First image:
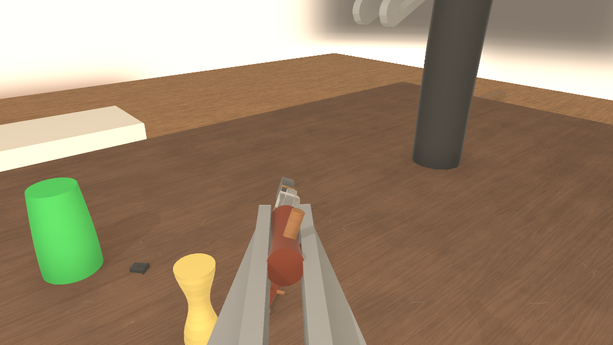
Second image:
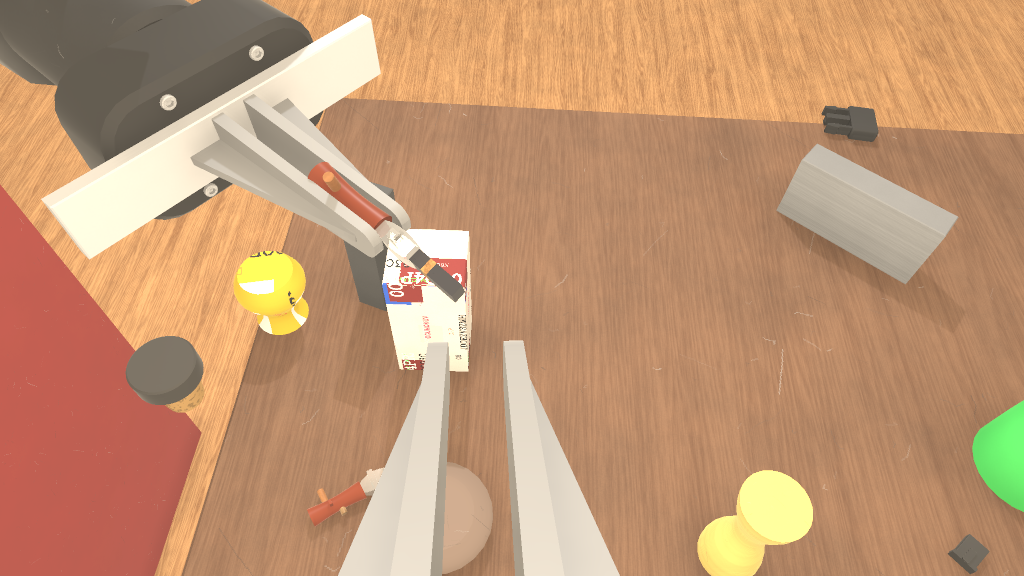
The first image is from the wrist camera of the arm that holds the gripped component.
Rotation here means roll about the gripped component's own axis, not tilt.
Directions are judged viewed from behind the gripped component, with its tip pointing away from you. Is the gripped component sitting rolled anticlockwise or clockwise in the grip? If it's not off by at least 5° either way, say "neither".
clockwise
